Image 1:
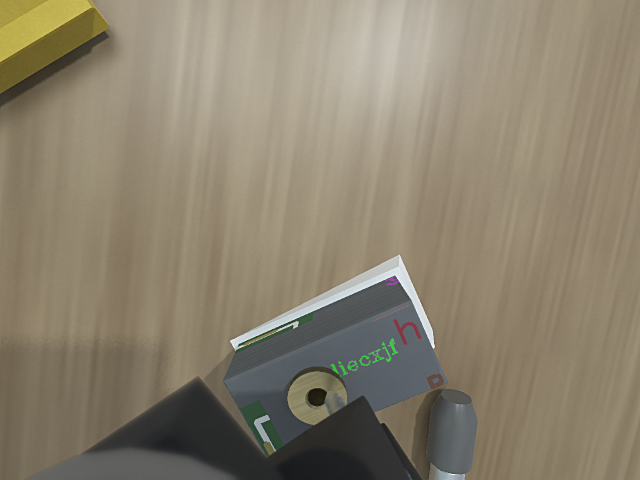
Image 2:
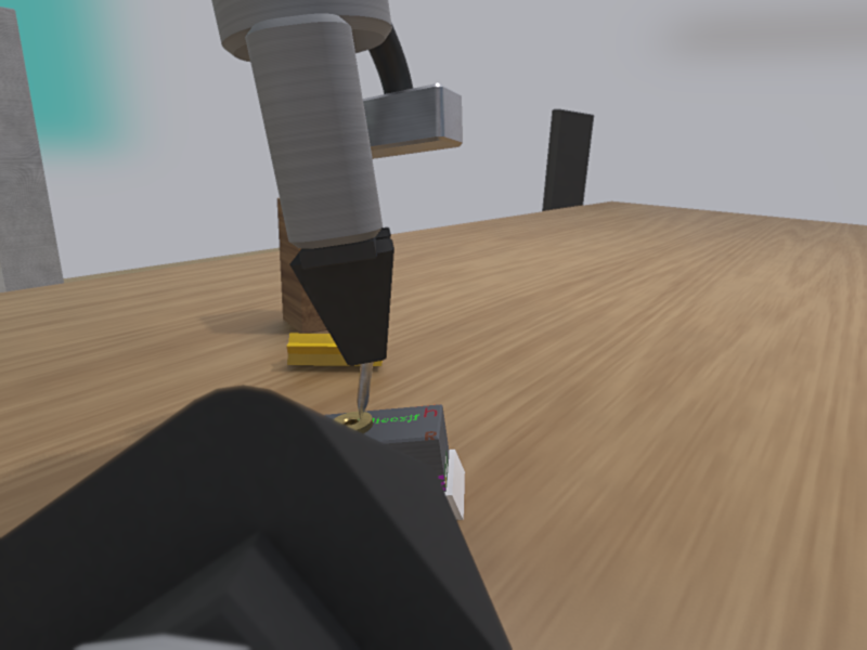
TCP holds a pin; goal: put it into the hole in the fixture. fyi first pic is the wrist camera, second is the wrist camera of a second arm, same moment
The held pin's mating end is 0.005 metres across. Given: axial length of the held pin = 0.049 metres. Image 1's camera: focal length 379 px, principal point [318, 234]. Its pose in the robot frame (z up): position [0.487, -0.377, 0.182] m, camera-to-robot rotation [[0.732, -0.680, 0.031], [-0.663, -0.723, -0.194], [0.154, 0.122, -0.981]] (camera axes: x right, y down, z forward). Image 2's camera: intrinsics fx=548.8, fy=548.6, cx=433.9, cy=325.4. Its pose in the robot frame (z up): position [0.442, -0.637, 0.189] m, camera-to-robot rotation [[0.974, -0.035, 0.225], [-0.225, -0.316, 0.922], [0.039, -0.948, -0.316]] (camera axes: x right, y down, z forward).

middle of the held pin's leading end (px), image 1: [328, 392]
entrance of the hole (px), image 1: [317, 398]
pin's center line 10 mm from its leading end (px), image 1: [335, 405]
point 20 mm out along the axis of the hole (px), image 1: [317, 449]
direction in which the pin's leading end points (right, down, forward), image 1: [-0.15, 0.06, 0.99]
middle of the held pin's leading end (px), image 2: [360, 418]
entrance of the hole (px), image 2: [351, 421]
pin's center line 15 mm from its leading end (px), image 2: [364, 384]
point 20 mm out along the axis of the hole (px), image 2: [342, 376]
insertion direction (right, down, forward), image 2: [0.13, 0.94, 0.30]
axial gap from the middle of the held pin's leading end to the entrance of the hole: 0.3 mm
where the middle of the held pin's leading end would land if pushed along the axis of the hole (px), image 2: [360, 419]
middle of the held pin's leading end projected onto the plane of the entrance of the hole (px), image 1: [328, 391]
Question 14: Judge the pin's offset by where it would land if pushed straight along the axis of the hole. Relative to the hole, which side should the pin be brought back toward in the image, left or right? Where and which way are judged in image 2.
Left
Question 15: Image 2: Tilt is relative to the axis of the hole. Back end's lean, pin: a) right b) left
a
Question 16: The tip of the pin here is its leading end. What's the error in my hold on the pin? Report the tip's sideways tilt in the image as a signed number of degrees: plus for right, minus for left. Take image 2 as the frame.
-16.3°
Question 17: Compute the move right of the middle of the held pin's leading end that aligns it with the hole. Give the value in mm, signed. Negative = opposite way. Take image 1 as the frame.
-3.3
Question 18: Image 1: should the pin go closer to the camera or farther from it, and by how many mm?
farther from the camera, 2.3 mm
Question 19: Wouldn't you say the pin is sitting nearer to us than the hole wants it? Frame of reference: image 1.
Yes
